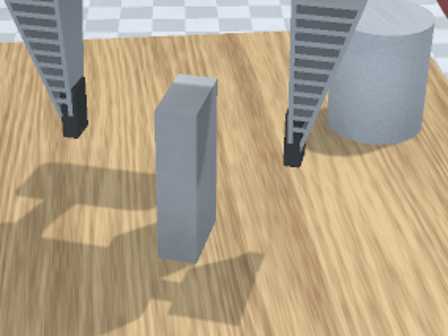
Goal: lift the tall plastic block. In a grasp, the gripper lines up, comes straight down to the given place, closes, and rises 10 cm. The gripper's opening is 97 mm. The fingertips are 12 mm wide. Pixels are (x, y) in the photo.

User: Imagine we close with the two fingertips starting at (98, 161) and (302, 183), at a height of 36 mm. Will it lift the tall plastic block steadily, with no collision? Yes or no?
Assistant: Yes
